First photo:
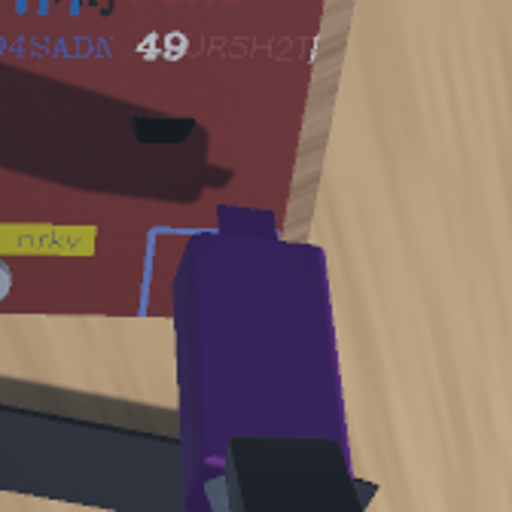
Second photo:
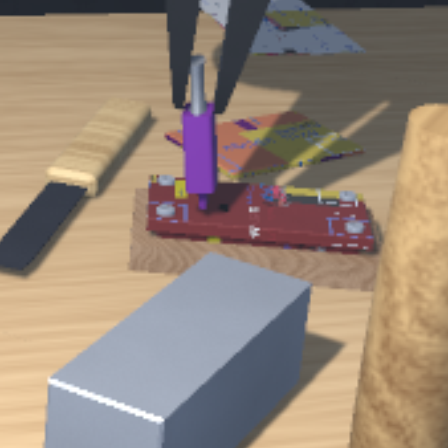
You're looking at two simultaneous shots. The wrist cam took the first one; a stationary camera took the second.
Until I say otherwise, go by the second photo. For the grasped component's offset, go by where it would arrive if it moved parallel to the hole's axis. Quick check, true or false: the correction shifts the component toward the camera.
False

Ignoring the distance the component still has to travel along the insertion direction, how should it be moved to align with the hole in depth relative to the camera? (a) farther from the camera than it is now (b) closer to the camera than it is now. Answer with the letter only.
a

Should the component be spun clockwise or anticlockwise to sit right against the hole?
anticlockwise

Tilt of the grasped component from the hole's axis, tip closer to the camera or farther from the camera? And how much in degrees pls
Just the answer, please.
0°
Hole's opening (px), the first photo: [161, 130]
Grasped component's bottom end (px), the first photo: [242, 215]
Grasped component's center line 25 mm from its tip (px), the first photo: [261, 426]
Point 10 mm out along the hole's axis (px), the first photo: [168, 196]
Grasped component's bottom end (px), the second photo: [203, 206]
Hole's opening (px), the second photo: [224, 208]
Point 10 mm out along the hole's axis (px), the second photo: [227, 178]
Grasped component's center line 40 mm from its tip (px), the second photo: [197, 83]
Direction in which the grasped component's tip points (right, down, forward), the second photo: [0.06, 0.92, 0.38]
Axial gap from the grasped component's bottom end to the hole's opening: 4 mm
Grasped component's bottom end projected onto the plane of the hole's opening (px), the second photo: [201, 216]
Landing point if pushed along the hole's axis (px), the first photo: [239, 191]

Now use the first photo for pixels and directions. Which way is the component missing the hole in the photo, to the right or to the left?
It's missing it to the right.

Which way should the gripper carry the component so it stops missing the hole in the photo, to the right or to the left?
It should carry it to the left.
